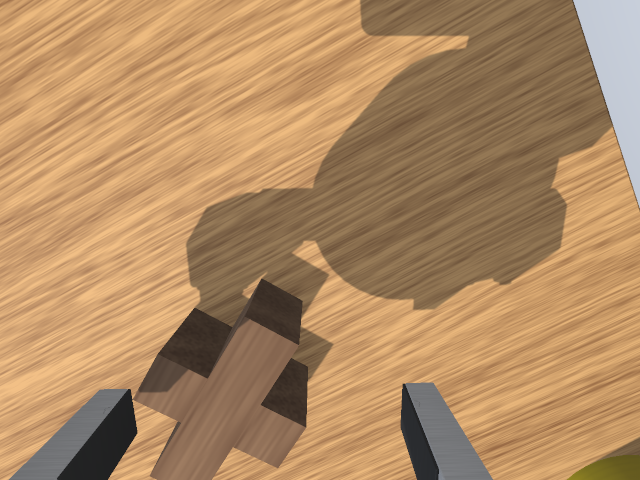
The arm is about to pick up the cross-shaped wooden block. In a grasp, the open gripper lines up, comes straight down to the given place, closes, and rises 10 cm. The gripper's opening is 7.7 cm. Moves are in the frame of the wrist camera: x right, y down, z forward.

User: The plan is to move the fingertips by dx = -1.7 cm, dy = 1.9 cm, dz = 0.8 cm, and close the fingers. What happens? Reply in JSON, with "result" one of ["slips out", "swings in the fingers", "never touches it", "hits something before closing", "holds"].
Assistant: {"result": "never touches it"}
